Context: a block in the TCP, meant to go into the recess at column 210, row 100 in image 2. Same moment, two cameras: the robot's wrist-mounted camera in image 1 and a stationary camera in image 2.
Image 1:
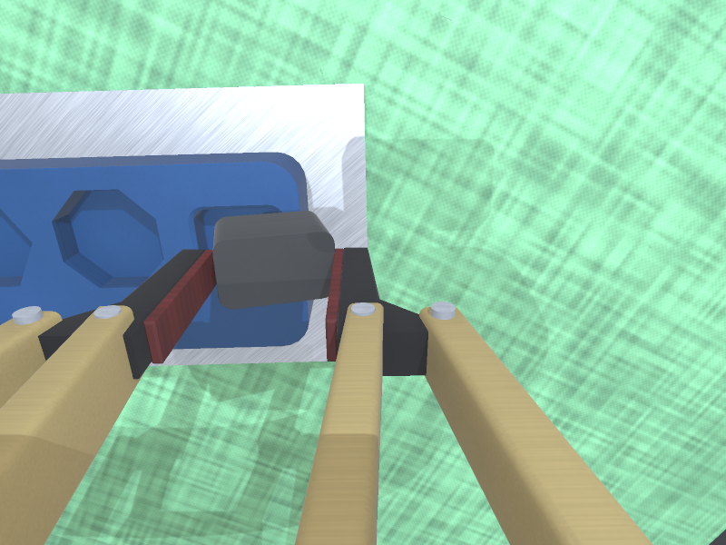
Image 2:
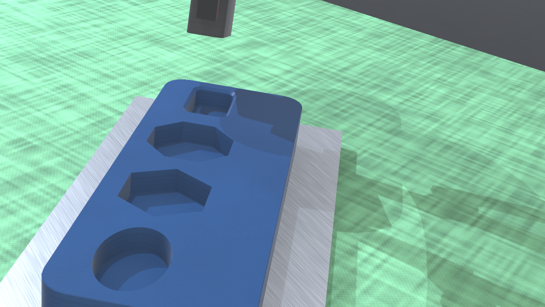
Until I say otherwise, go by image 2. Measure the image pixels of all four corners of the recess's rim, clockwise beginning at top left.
(197, 86), (235, 92), (224, 116), (184, 109)

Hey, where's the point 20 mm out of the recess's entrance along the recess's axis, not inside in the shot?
(214, 65)

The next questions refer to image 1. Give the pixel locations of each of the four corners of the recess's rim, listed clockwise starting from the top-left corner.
(190, 211), (280, 208), (285, 262), (199, 264)

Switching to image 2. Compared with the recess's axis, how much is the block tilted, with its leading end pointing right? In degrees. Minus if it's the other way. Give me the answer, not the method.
-2

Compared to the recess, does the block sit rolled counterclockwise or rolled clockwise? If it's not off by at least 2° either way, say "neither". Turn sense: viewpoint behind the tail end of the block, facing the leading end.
neither

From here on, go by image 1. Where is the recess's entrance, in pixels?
(239, 237)

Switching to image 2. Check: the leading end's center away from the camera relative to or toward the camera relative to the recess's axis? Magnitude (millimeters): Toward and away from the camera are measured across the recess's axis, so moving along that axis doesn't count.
18 mm away

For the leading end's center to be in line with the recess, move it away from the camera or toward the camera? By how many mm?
18 mm toward

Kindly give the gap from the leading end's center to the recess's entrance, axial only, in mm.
30

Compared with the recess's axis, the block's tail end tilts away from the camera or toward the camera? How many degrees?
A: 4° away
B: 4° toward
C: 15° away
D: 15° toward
C

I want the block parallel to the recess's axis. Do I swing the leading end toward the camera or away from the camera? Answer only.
Away

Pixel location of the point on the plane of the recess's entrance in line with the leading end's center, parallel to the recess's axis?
(204, 86)

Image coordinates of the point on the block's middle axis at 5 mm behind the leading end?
(210, 24)

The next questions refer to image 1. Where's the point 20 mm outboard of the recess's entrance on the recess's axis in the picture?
(224, 255)

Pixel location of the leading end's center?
(269, 244)

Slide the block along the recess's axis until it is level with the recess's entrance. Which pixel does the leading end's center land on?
(284, 218)

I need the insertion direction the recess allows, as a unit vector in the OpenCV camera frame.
[-0.01, -0.38, 0.93]

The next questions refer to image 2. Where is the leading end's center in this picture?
(209, 34)

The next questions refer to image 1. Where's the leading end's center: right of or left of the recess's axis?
Right

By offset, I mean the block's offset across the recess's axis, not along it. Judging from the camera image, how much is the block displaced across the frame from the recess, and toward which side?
17 mm toward the right

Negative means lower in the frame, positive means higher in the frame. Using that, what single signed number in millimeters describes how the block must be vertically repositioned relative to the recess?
-7 mm

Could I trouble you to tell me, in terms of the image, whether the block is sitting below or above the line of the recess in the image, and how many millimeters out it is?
Above, 7 mm
